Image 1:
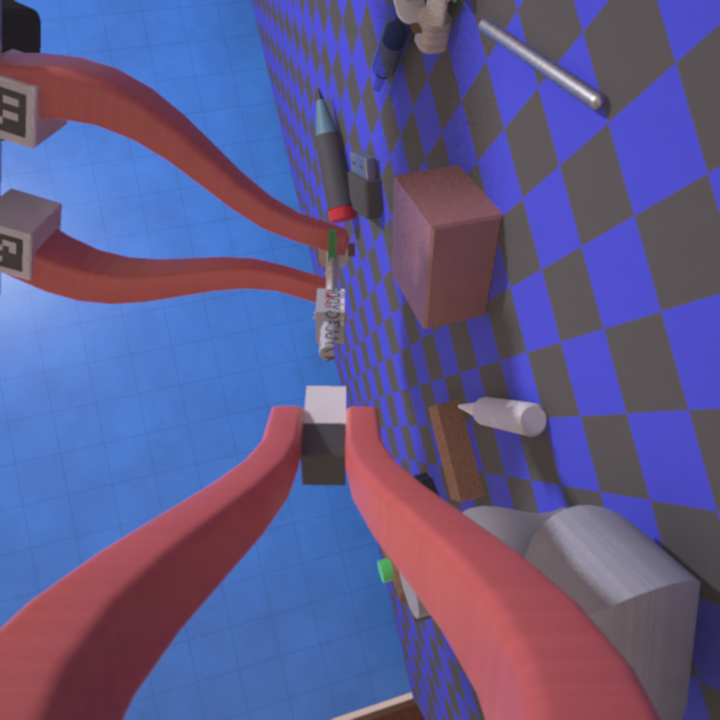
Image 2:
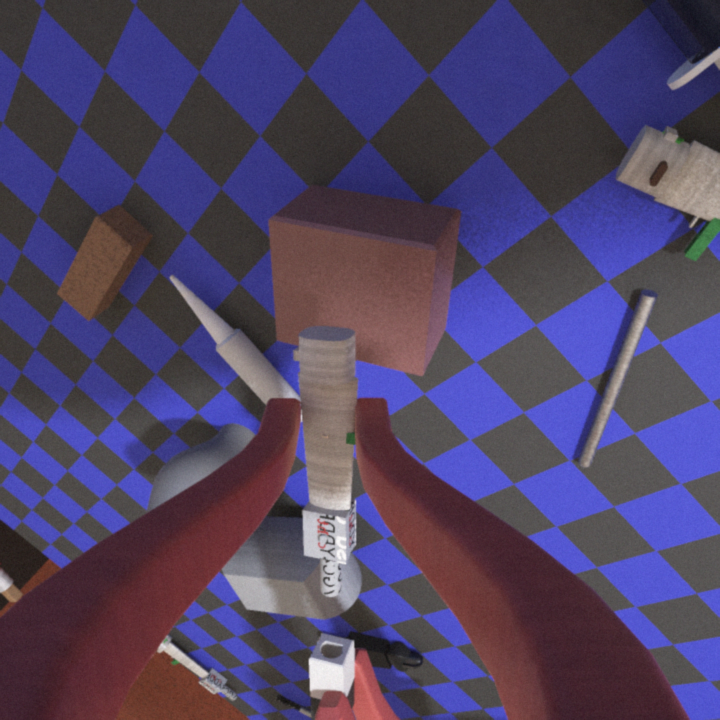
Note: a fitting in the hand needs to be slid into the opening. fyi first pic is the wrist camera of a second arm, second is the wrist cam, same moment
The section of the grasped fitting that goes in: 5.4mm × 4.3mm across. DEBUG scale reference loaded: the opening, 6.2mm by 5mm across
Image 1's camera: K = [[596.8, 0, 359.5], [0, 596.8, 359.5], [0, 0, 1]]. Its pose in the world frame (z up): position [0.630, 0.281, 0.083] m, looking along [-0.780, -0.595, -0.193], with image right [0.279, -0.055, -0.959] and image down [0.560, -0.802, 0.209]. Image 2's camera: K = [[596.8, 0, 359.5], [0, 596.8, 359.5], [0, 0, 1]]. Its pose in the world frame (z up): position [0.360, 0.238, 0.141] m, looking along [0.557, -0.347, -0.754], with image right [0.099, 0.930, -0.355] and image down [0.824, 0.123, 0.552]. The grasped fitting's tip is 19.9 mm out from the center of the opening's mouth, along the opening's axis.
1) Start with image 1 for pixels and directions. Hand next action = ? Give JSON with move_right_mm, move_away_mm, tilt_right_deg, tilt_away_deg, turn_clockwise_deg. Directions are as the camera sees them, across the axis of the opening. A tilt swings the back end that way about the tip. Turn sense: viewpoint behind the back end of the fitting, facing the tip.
{"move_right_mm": 0.0, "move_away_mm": 0.1, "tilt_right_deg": 0, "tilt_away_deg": 0, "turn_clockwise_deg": 0}
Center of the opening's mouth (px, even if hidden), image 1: x=326, y=400
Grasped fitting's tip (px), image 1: x=328, y=353
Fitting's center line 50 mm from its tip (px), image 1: x=332, y=267
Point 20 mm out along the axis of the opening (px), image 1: x=328, y=353
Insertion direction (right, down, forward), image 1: [0.02, 0.60, -0.80]
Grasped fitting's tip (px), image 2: x=331, y=589
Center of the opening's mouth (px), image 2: x=332, y=648
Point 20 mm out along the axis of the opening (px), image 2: x=330, y=589
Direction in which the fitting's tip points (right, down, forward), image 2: [0.00, 0.94, 0.34]
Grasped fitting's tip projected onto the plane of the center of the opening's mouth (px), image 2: x=332, y=648
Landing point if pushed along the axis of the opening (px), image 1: x=326, y=399
